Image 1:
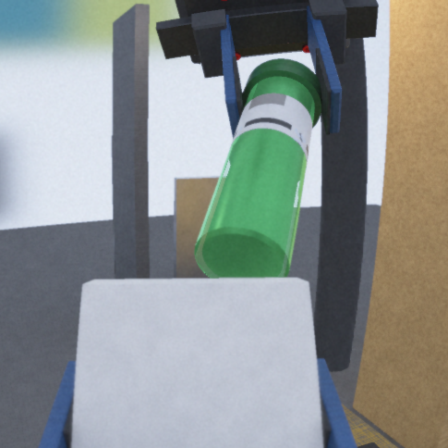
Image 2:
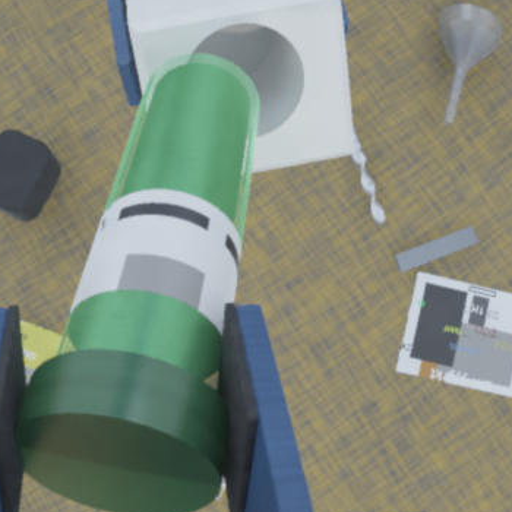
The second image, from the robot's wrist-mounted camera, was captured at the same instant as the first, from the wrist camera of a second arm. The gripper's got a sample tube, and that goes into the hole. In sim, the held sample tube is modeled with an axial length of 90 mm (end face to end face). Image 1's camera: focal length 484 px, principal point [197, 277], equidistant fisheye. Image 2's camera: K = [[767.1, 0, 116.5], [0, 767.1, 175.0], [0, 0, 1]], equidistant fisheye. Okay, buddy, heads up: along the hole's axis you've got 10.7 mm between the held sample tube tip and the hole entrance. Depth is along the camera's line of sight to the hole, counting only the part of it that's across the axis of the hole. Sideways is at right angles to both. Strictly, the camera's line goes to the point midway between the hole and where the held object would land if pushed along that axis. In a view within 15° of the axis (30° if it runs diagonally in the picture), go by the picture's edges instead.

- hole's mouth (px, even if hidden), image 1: [199, 306]
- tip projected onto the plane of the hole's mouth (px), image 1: [242, 303]
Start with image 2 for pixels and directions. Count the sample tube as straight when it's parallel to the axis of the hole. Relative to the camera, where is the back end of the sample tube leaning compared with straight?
Away from the camera
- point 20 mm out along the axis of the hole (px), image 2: [258, 114]
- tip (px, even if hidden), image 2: [202, 100]
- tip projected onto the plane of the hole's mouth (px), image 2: [197, 83]
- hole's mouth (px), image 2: [244, 82]
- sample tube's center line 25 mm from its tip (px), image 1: [257, 200]
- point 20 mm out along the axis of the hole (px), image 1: [198, 237]
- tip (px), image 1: [240, 264]
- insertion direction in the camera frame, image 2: [0.00, -0.44, 0.90]
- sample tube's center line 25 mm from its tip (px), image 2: [185, 173]
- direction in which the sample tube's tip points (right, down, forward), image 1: [-0.25, 0.77, -0.59]
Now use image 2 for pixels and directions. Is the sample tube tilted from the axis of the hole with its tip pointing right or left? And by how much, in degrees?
17° right
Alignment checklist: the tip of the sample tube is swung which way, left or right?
right
